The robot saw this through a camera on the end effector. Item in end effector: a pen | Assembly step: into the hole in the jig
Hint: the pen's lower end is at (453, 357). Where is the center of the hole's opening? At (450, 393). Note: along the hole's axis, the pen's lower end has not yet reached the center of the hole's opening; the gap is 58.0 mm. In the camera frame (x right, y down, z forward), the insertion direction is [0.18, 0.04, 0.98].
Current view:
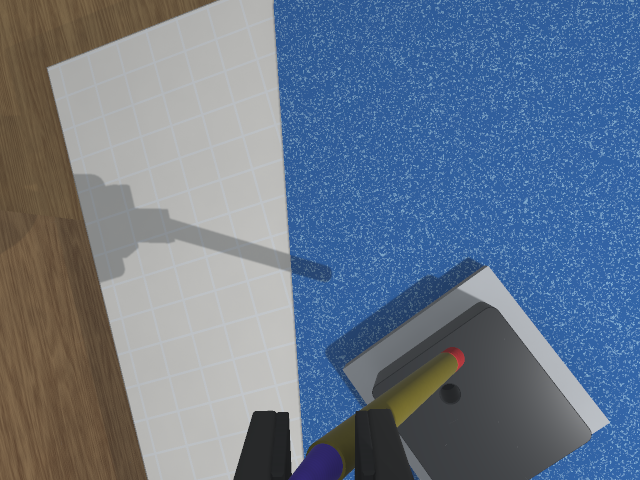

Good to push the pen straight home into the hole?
Not yet. Tilt the pen's tail end 16.2 degrees right, pivoting on its leading end. Move the pen 2.1 mm right and 28.8 mm toward the bottom of the picture. Then slide it straight in.

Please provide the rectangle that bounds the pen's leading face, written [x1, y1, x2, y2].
[445, 349, 462, 365]

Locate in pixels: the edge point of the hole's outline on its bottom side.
(450, 403)

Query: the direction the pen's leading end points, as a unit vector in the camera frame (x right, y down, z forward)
[0.45, 0.03, 0.89]

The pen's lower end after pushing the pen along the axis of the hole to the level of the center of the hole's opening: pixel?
(445, 337)
